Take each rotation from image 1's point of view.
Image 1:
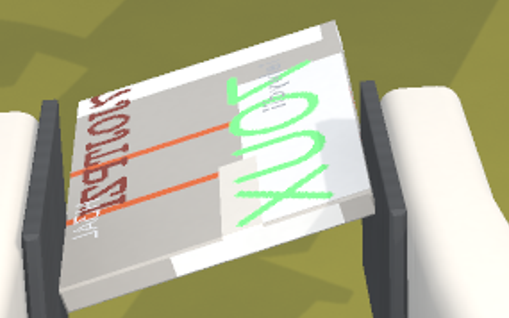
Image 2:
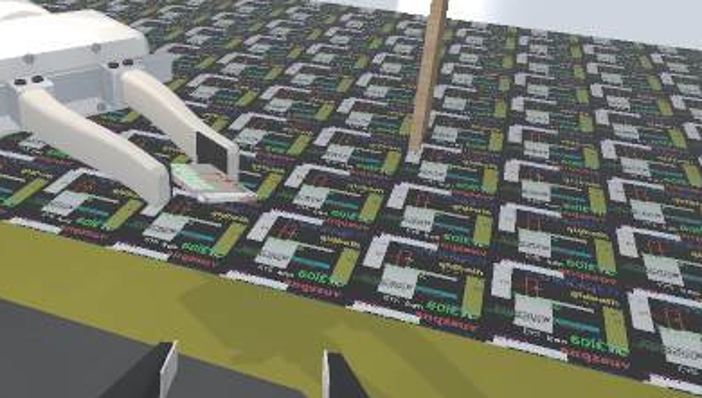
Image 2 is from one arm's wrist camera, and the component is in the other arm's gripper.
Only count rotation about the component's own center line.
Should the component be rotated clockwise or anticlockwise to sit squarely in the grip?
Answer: Clockwise
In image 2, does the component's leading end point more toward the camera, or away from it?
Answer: Toward
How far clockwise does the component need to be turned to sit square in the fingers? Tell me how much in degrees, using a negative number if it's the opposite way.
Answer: +15.8
